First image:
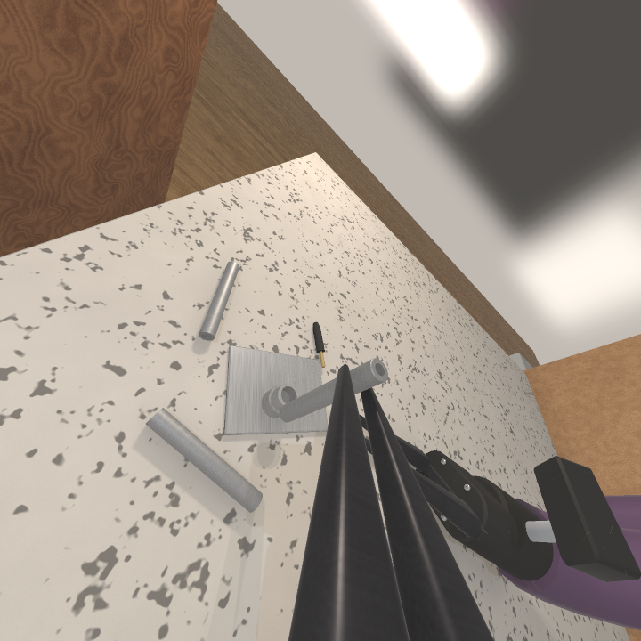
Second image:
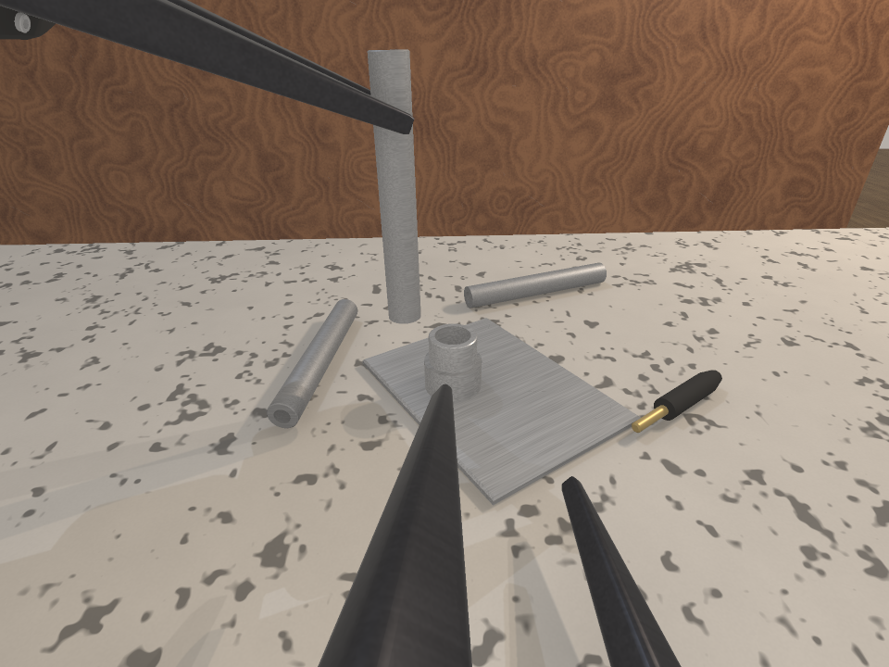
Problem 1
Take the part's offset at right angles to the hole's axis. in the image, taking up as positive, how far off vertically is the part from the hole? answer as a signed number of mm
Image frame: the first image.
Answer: -10.8 mm
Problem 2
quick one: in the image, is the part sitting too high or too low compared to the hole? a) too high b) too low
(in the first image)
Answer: b
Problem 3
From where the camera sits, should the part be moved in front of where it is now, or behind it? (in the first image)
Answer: behind
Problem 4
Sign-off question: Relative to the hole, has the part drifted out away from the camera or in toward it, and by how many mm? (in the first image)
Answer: In toward the camera, 14.5 mm
